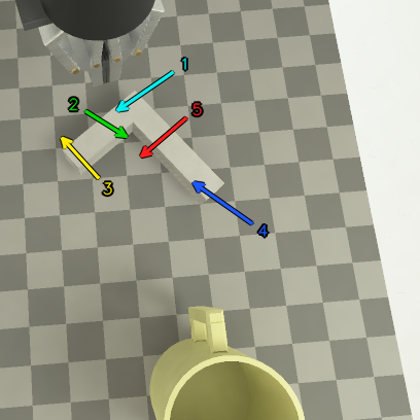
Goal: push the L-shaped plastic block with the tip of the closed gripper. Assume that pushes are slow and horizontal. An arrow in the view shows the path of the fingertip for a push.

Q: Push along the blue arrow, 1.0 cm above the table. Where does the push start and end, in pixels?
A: From [251, 223] to [194, 183]

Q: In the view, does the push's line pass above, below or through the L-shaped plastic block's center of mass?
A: Through it

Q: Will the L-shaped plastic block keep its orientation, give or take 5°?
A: Yes
